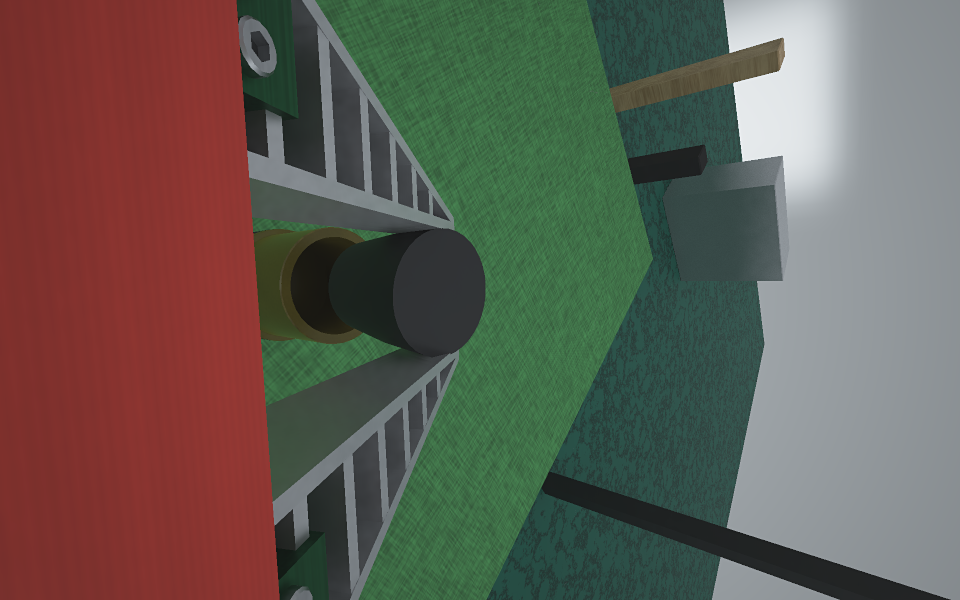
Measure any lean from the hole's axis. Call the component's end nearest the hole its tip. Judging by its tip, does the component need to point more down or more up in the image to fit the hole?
down
